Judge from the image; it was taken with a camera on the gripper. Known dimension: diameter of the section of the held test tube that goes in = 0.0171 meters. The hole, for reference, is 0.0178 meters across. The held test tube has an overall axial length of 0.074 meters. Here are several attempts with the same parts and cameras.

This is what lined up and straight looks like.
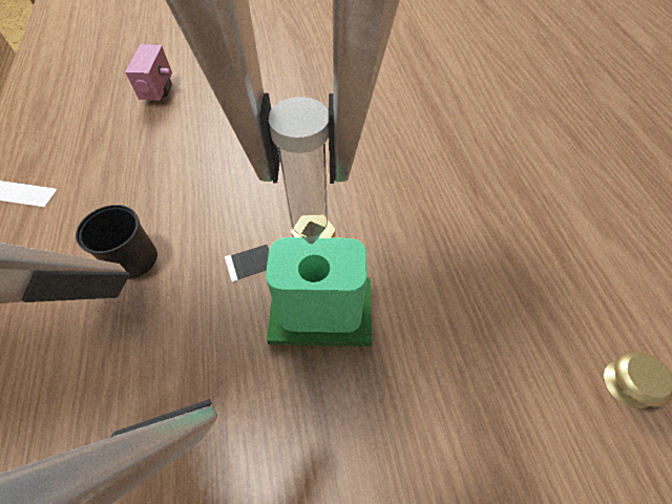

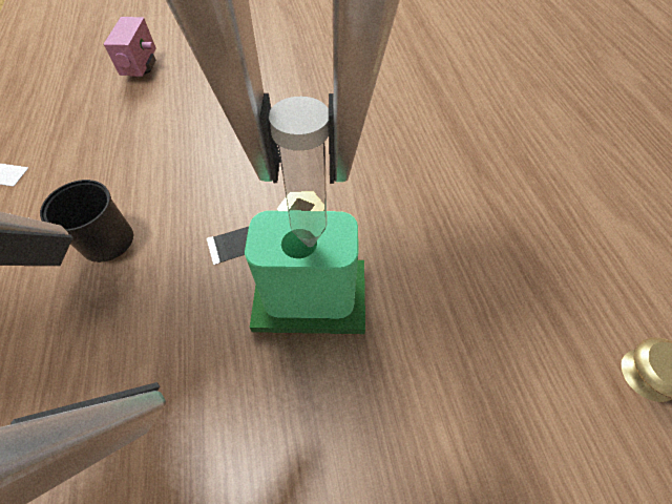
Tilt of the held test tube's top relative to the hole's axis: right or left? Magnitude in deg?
right, 1°
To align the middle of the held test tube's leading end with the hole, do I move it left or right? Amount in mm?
left, 5 mm
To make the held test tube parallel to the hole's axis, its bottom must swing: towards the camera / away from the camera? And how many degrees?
away, 2°
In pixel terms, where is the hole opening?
(299, 243)
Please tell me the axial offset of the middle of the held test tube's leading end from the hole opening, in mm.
0 mm

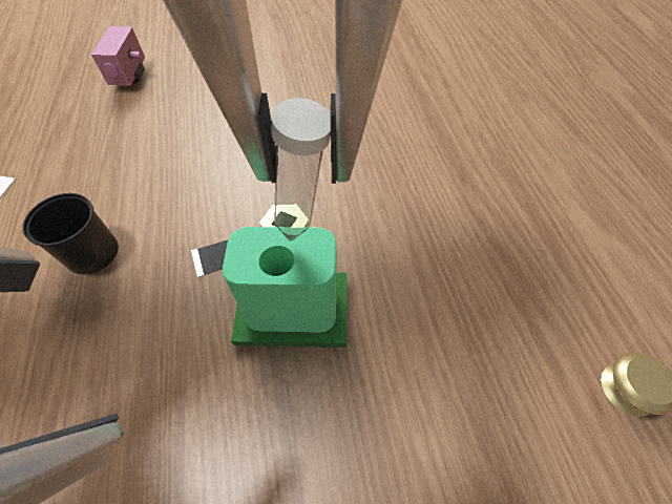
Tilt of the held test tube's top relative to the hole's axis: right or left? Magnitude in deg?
right, 8°
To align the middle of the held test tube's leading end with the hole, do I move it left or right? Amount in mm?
left, 9 mm
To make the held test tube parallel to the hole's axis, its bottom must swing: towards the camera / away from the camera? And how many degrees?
towards, 4°
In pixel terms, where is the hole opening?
(276, 260)
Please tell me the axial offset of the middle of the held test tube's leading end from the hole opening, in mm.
6 mm

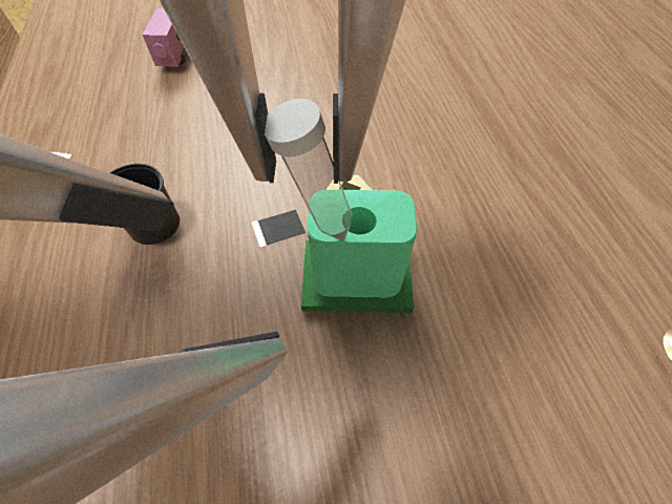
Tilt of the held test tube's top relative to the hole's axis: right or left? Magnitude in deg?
left, 14°
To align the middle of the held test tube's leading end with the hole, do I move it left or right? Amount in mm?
right, 8 mm
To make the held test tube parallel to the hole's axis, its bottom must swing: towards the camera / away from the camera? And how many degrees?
towards, 2°
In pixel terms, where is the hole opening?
(359, 220)
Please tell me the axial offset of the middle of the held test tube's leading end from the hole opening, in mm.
1 mm
